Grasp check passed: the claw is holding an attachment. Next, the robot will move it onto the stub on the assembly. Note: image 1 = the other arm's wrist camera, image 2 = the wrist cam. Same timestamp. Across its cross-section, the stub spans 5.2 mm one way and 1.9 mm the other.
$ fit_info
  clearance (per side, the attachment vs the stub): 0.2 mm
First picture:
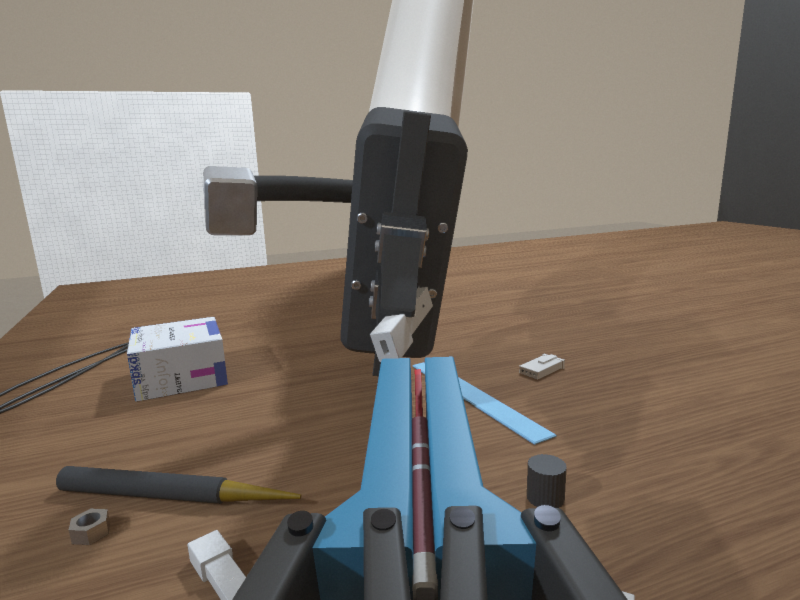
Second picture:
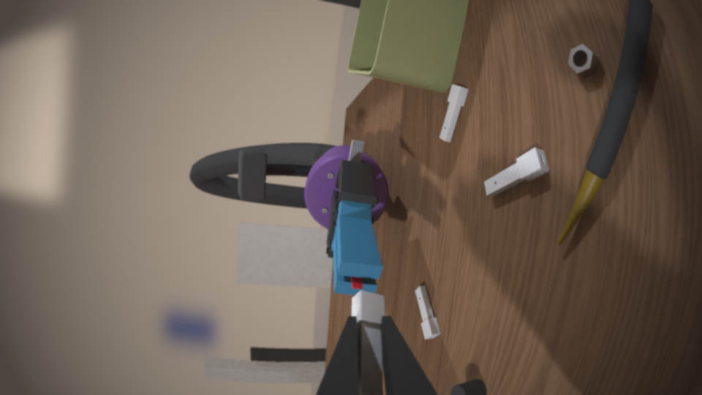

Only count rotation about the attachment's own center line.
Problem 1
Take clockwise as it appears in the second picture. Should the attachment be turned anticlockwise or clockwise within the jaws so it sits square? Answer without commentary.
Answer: Anticlockwise

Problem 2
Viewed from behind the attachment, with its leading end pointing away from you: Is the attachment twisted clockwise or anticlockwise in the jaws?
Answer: Clockwise

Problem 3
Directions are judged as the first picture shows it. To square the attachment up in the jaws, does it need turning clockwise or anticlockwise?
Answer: Clockwise
